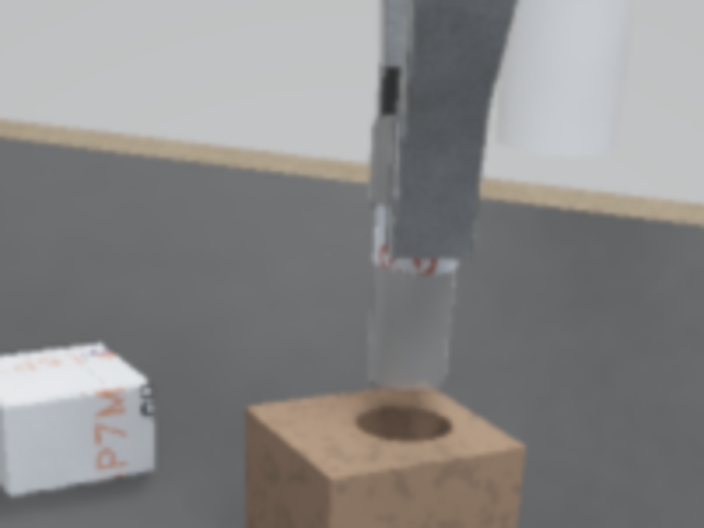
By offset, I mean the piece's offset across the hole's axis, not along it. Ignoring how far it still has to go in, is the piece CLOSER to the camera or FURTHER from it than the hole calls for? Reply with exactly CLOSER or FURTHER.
FURTHER
